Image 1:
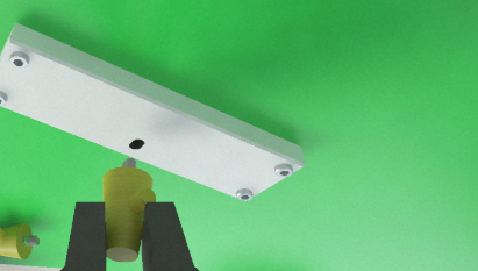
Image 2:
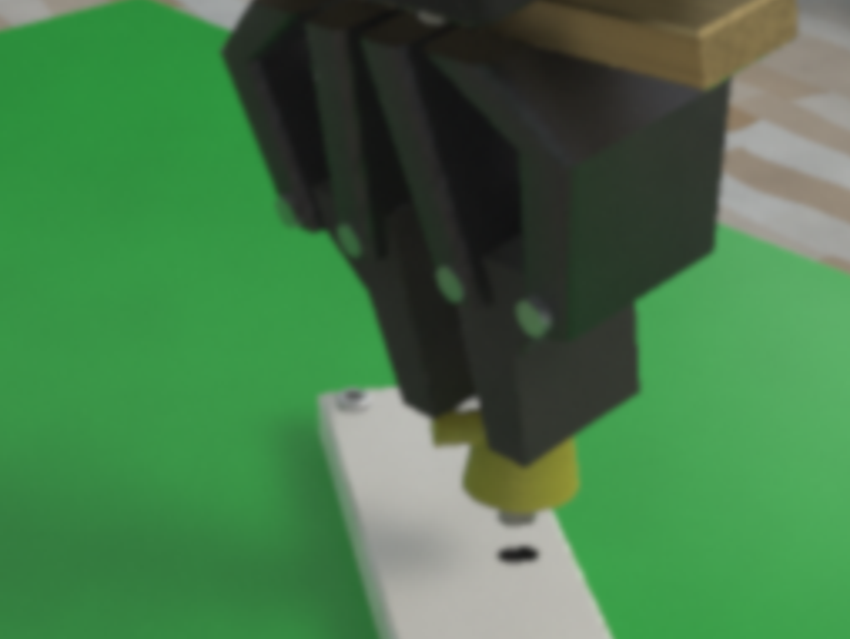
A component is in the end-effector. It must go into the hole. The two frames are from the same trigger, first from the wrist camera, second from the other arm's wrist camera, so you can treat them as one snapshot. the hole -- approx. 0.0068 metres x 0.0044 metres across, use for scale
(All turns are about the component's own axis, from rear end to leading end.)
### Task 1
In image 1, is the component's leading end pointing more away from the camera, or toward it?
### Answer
Away
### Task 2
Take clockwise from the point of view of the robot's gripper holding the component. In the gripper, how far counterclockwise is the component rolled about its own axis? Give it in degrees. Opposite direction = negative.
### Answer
-27
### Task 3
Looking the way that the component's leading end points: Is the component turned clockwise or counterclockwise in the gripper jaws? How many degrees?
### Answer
Clockwise, 27°
